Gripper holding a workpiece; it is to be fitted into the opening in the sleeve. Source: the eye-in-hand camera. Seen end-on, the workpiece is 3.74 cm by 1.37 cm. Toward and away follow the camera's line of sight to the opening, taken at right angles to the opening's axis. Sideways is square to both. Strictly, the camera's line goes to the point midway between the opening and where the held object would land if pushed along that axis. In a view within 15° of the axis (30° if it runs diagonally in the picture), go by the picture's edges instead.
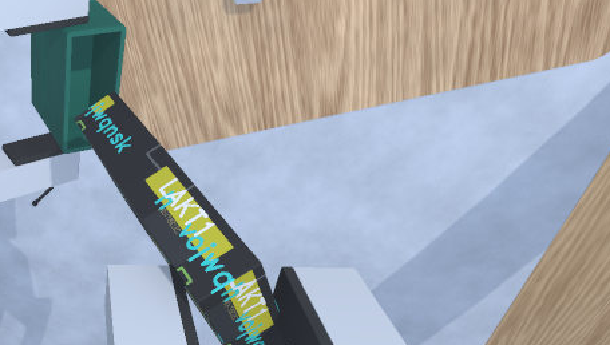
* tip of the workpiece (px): (119, 148)
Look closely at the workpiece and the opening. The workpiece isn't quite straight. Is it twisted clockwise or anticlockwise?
anticlockwise
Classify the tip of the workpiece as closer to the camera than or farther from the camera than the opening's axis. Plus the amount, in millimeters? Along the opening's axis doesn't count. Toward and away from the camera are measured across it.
farther, 2.3 mm
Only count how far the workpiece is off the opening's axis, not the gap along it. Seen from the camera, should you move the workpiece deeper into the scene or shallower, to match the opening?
Shallower
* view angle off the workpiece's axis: 40°
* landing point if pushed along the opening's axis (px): (87, 106)
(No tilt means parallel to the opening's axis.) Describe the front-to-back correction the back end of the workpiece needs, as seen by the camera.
Leaning away from the camera
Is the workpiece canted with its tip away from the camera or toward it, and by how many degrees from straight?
Tip away from the camera, 2°
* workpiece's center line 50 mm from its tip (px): (197, 254)
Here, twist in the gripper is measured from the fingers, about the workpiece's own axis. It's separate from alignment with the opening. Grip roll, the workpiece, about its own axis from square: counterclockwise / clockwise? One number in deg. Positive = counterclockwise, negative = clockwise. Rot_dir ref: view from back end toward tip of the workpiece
29
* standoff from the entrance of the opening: 26.6 mm
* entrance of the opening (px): (92, 94)
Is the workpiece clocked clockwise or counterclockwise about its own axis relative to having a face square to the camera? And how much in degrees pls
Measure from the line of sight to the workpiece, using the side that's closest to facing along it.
clockwise, 5°
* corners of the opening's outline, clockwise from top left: (71, 37), (121, 31), (109, 142), (67, 150)
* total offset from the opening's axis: 4.6 mm
